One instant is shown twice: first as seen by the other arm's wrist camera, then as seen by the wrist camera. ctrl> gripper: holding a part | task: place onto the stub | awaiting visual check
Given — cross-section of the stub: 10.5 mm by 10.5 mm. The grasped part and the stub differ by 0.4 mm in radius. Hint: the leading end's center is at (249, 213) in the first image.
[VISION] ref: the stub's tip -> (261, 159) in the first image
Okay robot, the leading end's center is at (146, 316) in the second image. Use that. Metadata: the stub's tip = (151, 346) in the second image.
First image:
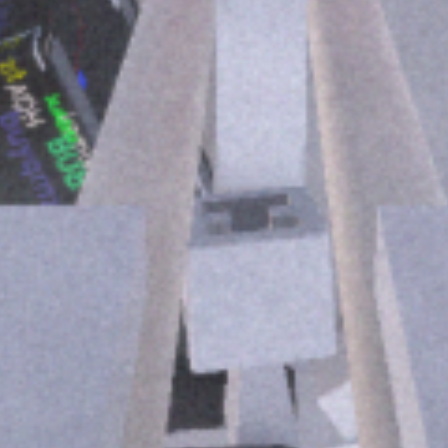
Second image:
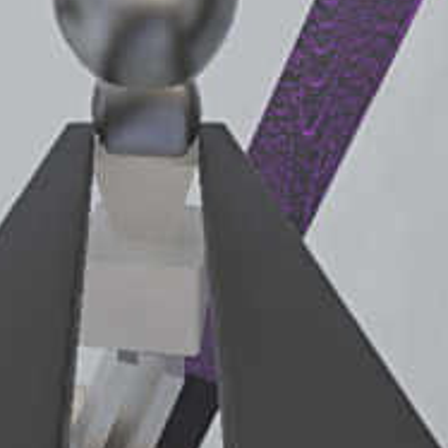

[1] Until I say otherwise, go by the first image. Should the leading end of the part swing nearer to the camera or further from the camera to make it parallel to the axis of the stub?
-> Nearer
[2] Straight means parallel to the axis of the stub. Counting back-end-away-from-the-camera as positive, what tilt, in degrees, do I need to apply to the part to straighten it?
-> 19 degrees
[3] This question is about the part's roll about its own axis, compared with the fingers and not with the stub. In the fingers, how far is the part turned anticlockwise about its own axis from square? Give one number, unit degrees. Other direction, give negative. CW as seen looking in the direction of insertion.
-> -8
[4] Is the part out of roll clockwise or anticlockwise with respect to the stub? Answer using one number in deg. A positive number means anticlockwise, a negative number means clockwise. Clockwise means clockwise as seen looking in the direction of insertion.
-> -8
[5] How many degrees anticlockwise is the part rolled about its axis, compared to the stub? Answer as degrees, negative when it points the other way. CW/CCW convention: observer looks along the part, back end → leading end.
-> -8
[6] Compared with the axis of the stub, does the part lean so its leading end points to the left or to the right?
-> Left
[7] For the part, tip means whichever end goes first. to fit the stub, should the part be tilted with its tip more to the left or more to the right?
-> right
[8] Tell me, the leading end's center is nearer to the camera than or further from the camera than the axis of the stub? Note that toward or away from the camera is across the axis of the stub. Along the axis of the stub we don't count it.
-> Nearer
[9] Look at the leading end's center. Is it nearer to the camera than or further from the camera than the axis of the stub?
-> Nearer
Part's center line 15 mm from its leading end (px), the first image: (256, 337)
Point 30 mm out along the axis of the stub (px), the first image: (261, 351)
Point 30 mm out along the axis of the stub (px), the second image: (221, 182)
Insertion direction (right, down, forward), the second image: [-0.33, 0.87, 0.37]
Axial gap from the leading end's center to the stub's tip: 6 mm
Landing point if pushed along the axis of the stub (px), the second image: (133, 347)
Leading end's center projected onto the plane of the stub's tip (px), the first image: (249, 173)
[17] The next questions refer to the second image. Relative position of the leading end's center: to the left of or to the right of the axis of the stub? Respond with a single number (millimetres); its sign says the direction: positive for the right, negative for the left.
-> -2
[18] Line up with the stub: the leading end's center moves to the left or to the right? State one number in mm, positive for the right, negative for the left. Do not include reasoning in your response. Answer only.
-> 2
